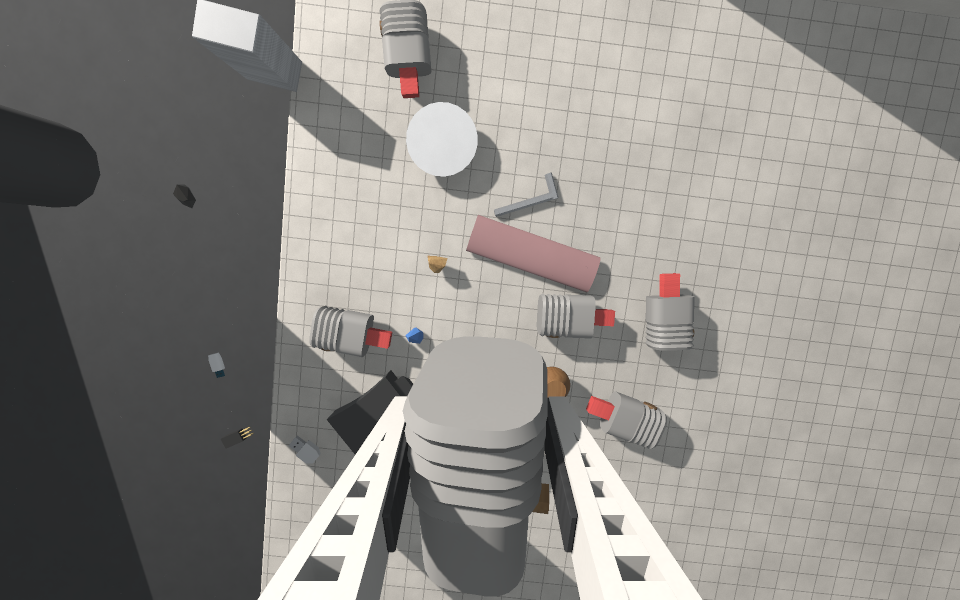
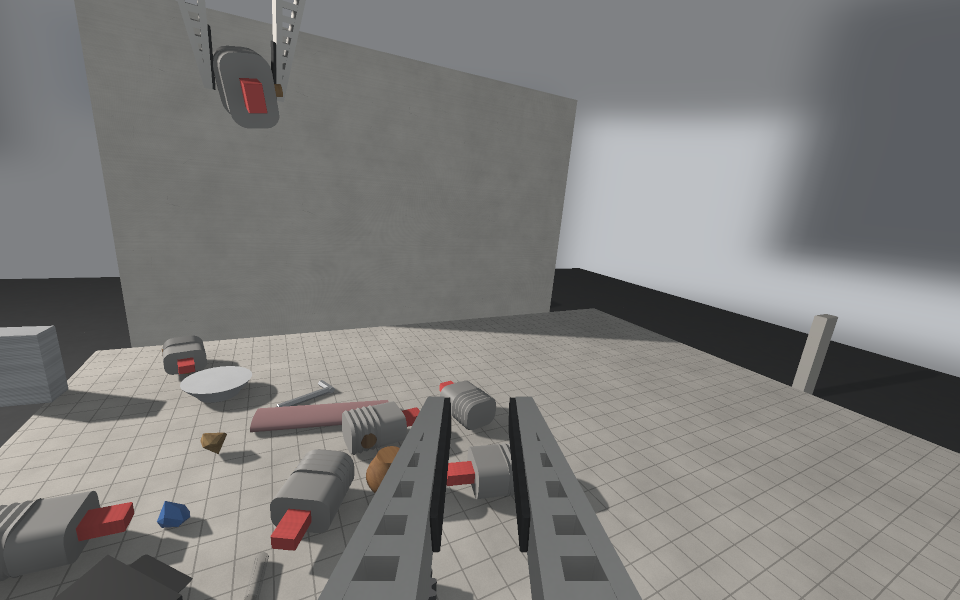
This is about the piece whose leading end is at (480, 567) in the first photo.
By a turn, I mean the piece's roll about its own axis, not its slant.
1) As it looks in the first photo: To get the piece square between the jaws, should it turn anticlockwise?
Yes
